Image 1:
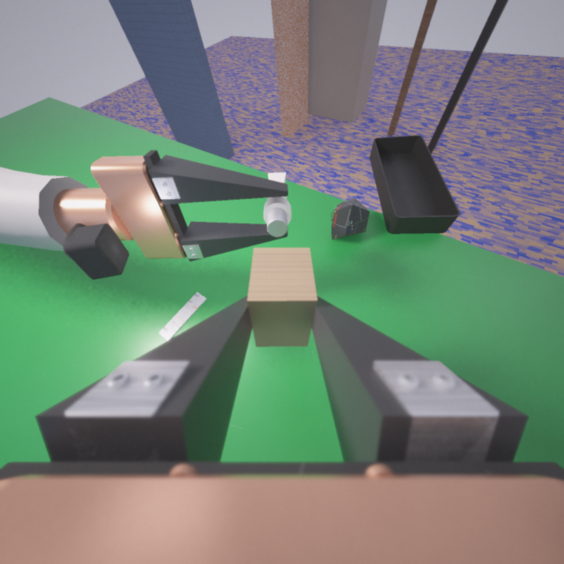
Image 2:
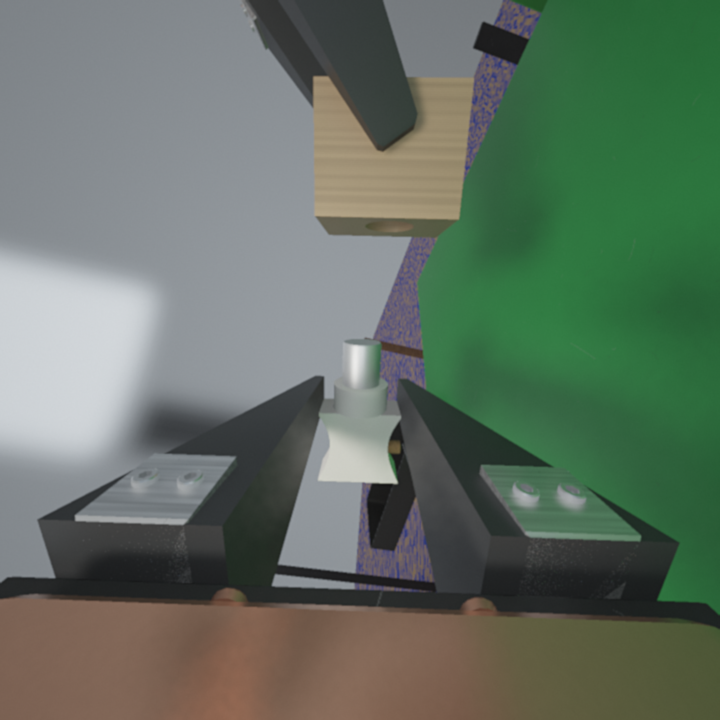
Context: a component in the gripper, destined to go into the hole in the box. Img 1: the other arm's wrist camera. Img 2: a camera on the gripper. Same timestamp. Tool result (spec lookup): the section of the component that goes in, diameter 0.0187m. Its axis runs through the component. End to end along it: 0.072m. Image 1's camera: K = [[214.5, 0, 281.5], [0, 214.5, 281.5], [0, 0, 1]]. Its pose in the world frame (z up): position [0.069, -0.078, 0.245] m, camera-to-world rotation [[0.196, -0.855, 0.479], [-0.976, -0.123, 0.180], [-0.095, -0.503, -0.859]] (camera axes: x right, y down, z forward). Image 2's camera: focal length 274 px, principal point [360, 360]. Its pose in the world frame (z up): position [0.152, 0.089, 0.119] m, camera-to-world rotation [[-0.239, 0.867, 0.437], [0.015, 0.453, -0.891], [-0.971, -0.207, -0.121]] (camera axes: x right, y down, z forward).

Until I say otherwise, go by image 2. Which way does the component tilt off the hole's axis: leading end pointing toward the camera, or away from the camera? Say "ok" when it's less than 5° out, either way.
ok

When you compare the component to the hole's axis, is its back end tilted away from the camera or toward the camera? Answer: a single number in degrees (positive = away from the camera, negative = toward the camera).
0
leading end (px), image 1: [277, 228]
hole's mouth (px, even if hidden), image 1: [277, 278]
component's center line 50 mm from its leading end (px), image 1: [277, 201]
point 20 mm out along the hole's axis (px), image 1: [277, 260]
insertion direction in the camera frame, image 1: [0.01, 0.74, -0.67]
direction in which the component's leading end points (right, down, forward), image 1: [0.01, 0.74, -0.67]
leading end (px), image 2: [362, 341]
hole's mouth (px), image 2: [389, 226]
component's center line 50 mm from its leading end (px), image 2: [359, 434]
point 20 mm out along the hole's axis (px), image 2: [386, 274]
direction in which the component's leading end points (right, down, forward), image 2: [0.03, -0.97, -0.25]
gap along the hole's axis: 52 mm
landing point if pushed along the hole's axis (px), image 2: [366, 226]
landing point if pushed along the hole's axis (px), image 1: [276, 268]

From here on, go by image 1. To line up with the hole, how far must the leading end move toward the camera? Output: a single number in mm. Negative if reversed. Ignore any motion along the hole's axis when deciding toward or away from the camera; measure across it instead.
-10

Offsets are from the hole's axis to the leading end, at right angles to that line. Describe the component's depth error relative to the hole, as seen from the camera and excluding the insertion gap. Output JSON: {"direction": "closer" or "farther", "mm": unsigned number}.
{"direction": "closer", "mm": 10}
